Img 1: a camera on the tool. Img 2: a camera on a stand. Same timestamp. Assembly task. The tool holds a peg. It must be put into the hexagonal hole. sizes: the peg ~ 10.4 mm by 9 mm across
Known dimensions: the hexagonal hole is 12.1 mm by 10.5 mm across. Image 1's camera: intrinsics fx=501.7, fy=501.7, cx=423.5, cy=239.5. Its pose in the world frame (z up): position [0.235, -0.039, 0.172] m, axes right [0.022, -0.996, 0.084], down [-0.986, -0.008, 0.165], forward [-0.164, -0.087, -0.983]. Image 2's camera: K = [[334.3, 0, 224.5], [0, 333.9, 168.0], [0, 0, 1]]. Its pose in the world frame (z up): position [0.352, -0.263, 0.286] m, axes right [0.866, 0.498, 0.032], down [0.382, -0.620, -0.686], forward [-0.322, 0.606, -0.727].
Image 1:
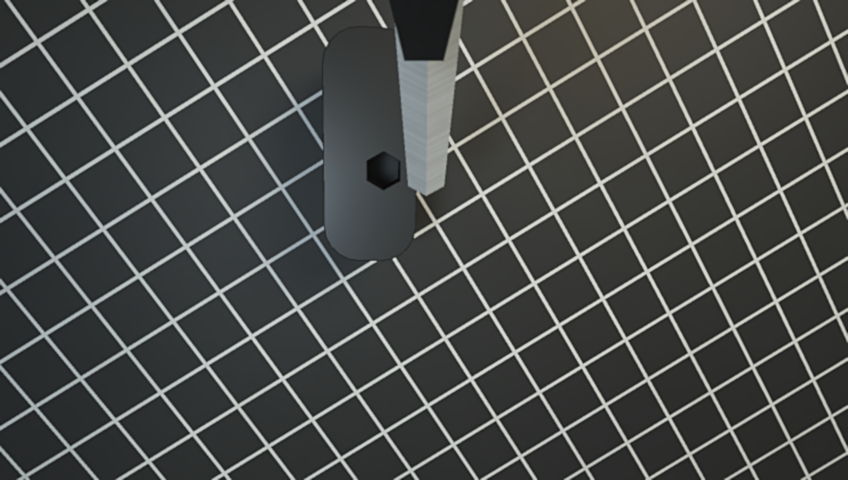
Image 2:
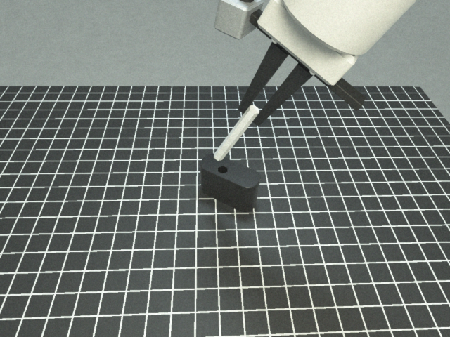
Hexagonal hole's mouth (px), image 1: (383, 170)
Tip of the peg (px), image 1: (426, 176)
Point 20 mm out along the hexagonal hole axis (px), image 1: (383, 173)
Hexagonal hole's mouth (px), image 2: (222, 169)
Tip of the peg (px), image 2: (218, 156)
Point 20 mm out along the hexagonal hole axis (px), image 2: (223, 156)
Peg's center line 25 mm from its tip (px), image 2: (228, 142)
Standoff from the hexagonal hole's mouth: 28.7 mm
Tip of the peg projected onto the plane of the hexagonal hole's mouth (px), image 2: (217, 175)
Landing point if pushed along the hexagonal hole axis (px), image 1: (417, 172)
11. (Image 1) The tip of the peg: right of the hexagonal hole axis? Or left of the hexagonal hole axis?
Right
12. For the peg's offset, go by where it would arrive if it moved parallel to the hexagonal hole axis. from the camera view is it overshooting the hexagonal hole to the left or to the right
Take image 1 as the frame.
to the right
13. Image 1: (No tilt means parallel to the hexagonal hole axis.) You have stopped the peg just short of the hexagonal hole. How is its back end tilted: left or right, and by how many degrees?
Left, 4.4°
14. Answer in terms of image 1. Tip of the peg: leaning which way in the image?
Right
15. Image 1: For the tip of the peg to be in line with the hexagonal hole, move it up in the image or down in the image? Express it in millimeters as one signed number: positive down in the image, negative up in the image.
-0.6
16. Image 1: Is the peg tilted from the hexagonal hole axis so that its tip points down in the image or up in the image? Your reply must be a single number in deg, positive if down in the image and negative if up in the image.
24.5
